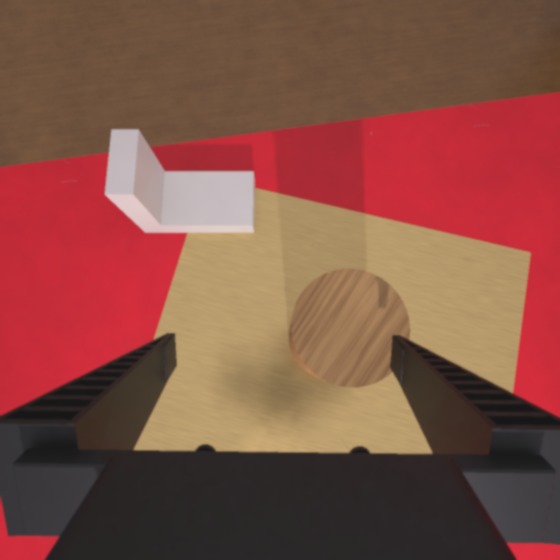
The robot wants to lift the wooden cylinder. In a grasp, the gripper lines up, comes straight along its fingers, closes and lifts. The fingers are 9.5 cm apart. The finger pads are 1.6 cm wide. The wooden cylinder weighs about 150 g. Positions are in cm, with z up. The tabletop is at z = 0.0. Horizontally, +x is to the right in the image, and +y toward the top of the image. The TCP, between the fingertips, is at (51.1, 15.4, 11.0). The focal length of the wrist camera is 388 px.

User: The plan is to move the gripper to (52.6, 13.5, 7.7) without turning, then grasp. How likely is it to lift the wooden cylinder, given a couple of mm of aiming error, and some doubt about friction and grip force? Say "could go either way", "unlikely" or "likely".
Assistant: unlikely
